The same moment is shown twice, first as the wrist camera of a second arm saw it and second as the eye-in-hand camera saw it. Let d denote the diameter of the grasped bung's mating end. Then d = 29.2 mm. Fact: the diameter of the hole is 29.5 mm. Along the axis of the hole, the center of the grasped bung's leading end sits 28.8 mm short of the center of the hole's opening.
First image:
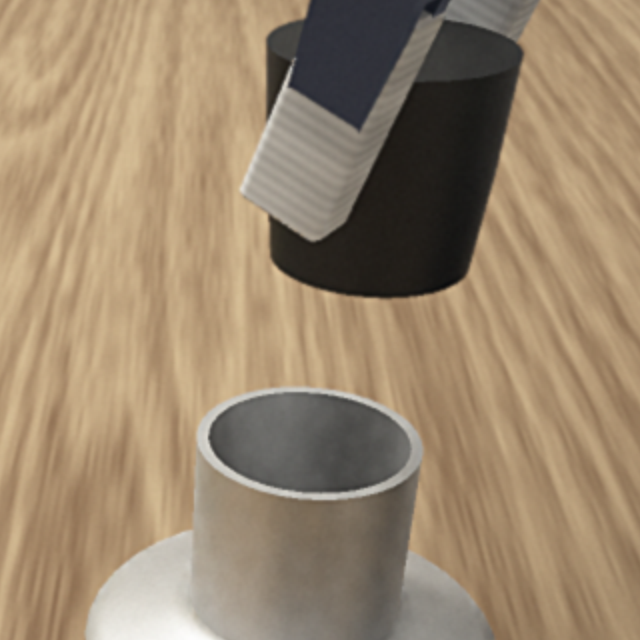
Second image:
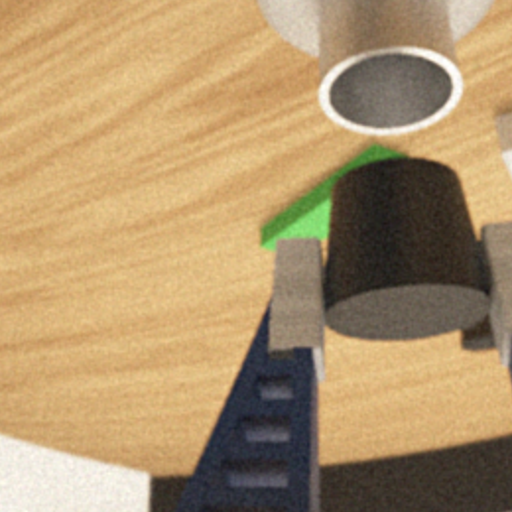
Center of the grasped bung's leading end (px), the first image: (368,257)
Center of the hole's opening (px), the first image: (309,439)
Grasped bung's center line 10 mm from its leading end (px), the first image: (377,183)
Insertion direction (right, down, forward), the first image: [-0.02, 0.81, 0.58]
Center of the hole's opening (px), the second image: (391,93)
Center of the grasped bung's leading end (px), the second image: (396,191)
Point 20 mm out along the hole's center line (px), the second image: (398,167)
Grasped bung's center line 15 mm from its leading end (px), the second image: (402,258)
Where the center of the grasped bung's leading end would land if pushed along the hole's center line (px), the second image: (385,79)
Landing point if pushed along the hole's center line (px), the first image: (346,446)
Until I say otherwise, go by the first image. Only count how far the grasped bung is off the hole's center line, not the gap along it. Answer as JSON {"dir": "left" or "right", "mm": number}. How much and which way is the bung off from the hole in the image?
{"dir": "right", "mm": 5.5}
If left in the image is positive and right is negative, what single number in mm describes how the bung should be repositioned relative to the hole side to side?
+5.5 mm
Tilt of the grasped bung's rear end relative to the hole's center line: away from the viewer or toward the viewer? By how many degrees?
0.0°
